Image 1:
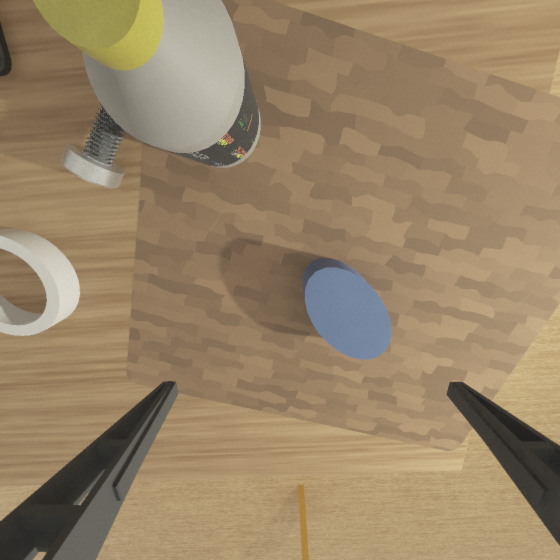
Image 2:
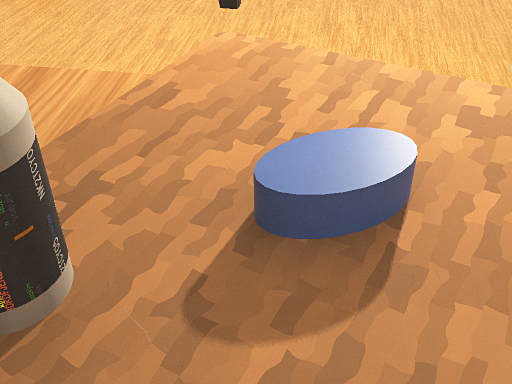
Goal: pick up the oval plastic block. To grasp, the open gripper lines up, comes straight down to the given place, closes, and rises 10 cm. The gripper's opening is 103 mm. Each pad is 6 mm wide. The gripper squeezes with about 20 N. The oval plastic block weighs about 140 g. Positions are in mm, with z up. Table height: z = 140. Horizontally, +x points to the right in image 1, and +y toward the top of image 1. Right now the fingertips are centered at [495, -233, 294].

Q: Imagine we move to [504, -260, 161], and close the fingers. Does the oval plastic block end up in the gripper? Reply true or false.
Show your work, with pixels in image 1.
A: Open fingertips: [249, 305] and [362, 304]
Their height above the table: 21 mm
Way in: a finger hits the oval plastic block at [365, 312].
Answer: false

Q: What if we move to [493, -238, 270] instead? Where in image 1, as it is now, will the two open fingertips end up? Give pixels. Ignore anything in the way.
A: [196, 358] and [410, 358]

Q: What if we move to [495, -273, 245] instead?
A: [217, 380] and [384, 381]
